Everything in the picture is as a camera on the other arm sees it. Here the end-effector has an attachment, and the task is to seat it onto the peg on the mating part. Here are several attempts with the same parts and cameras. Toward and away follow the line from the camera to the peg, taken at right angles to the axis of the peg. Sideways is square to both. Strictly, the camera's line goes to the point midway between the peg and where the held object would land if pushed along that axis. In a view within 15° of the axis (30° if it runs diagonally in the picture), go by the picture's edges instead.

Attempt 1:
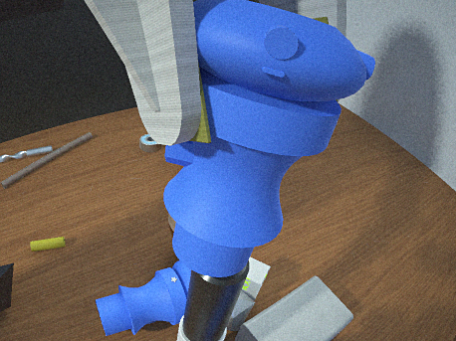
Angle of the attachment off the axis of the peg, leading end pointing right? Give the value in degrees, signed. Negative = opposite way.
-4

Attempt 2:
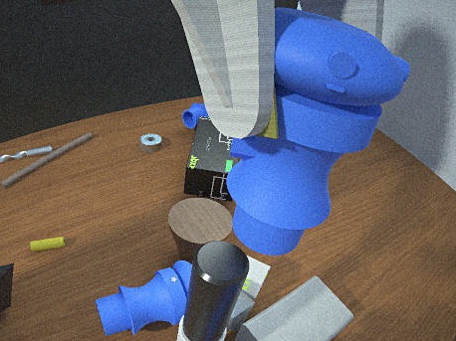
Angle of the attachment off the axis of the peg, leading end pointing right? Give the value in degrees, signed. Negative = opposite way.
0

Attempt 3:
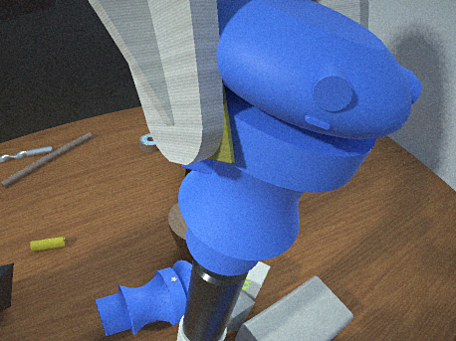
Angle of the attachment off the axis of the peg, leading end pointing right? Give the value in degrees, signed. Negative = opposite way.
-7

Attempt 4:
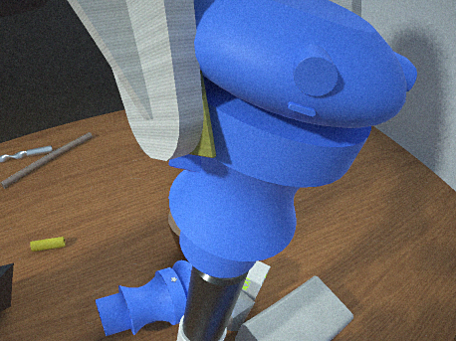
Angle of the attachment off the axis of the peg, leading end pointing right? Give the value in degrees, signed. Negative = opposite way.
-5
